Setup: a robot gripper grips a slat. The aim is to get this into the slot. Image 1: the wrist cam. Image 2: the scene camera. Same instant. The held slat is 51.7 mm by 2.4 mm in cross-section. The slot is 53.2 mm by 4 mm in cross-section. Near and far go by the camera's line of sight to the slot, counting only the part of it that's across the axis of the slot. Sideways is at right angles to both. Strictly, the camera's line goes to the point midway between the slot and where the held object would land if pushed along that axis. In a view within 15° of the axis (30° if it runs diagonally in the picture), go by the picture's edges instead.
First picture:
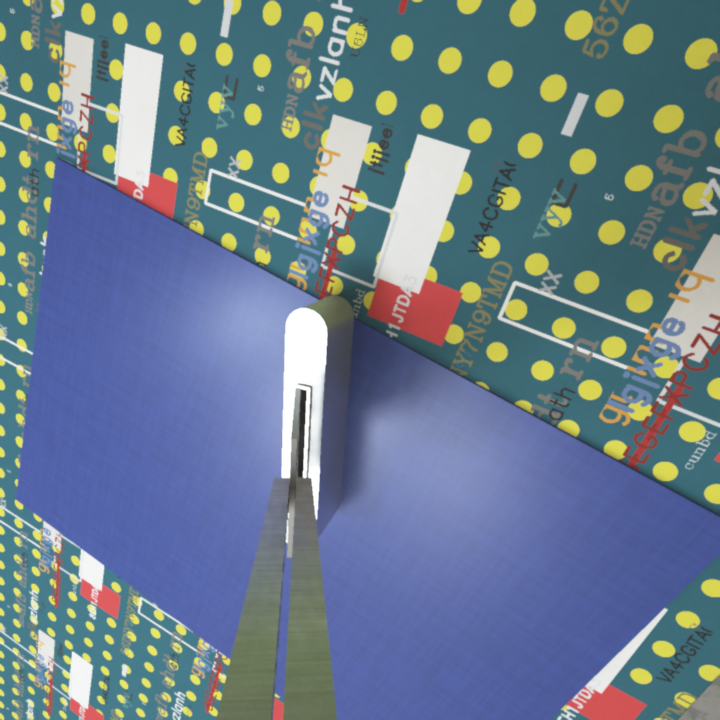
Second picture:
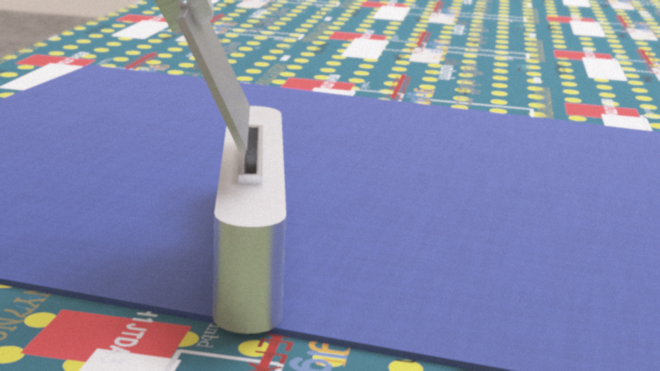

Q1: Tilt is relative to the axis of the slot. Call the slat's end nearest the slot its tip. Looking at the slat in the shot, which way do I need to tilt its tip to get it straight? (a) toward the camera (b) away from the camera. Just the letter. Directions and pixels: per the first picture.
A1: a
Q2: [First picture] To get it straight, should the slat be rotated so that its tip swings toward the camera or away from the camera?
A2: Toward the camera
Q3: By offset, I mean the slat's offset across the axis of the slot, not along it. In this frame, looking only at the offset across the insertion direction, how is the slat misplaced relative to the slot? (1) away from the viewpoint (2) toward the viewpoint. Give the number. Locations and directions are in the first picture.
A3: 2
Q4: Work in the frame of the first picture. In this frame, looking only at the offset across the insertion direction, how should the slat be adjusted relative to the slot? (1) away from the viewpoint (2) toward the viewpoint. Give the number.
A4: 1
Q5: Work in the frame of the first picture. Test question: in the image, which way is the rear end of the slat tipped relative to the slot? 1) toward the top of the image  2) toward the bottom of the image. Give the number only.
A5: 2
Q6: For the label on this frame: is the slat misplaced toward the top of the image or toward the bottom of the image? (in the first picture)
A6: Top
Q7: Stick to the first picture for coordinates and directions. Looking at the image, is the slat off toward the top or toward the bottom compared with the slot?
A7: It's off toward the top of the image.
